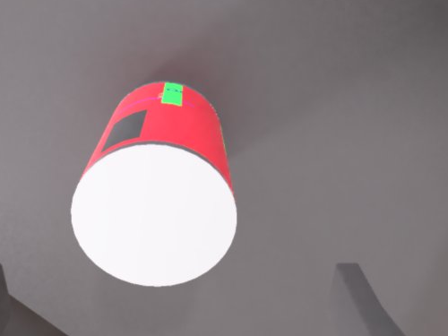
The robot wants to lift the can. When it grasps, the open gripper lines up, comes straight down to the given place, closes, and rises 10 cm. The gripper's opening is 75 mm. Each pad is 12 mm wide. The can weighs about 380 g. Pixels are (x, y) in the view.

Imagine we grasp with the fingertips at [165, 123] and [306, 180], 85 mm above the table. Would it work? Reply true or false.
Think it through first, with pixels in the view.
Way in: a finger hits the can at [145, 152].
Answer: false
